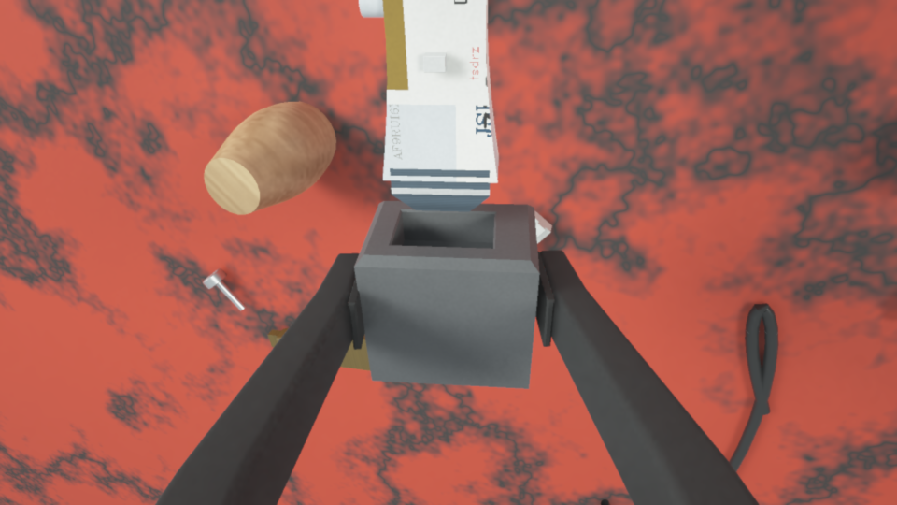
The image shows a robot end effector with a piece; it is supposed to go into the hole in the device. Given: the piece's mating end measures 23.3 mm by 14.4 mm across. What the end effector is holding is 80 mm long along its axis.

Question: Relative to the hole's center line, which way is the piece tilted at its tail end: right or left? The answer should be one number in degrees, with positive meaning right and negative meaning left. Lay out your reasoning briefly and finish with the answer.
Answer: Tip at [444, 202]
30 mm back along its center line: [440, 85]
If it were straight, that would be at [440, 85]
The difference has a component of 0.0 px right
At about 4.47 px/mm, that's 0.0 / 4.47 = 0.0 mm
Its tail end leans asin(0.0 / 30) = 0° that way
Answer: 0

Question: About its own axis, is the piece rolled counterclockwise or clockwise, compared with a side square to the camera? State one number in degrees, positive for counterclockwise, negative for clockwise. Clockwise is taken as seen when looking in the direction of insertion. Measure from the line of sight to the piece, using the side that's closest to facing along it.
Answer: -7

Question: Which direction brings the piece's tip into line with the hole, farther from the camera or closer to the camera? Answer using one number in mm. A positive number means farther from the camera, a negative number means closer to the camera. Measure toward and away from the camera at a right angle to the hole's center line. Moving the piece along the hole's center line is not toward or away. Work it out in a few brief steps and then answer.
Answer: Tip at [444, 202], hole at [444, 227]
Gap along the axis ≈ 7.5 mm
Pushed straight in, it lands at [444, 227]
Its miss has a component of 0.0 px farther from the camera
Scale that way ≈ 2.02 px/mm
Offset = 0.0 / 2.02 = 0.0 mm
Answer: 0.0

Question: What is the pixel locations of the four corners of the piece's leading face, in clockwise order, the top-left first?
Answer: [420, 194], [471, 195], [469, 211], [415, 210]

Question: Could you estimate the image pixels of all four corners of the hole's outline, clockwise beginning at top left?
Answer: [401, 210], [494, 212], [493, 247], [390, 244]

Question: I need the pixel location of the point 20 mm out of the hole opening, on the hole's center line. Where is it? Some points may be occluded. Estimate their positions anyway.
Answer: [442, 158]
